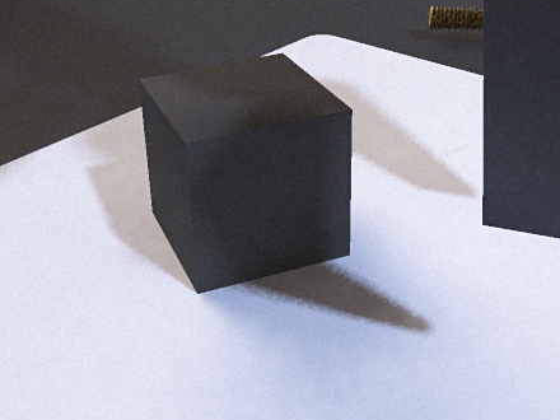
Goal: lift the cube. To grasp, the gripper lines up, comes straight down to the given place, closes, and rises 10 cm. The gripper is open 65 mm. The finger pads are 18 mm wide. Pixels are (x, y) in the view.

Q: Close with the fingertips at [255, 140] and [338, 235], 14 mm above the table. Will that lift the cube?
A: Yes
